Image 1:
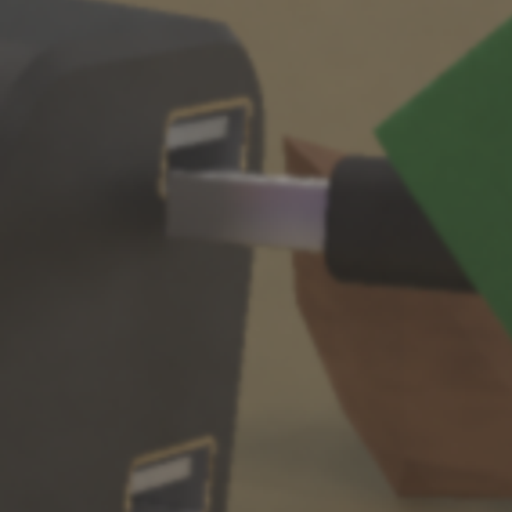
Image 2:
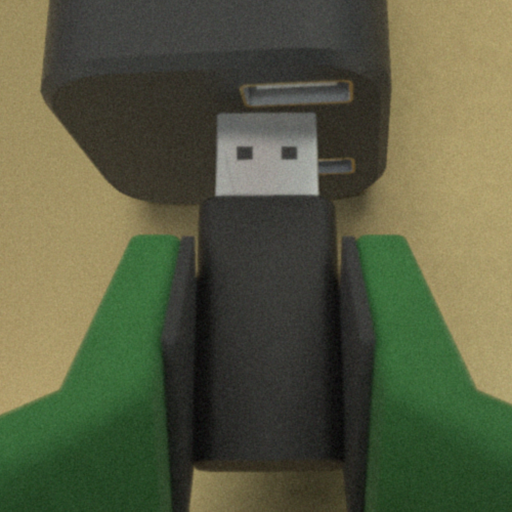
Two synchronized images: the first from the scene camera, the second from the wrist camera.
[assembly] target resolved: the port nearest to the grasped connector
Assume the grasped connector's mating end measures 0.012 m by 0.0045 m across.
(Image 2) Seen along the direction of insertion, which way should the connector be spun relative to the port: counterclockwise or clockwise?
It should be spun counterclockwise.
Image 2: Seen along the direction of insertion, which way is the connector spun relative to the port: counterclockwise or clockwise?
It's spun clockwise.
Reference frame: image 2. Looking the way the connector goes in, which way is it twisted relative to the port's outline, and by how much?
Clockwise, 6°
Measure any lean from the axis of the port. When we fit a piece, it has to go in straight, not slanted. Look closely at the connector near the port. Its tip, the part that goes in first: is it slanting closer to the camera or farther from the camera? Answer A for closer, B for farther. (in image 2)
B
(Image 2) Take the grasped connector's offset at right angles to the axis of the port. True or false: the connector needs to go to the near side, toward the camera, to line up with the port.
True
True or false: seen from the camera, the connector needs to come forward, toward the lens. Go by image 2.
True
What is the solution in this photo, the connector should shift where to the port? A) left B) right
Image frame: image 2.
B
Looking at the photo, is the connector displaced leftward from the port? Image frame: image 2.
Yes
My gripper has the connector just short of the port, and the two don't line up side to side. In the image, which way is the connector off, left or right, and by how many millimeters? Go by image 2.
Left, 3.7 mm
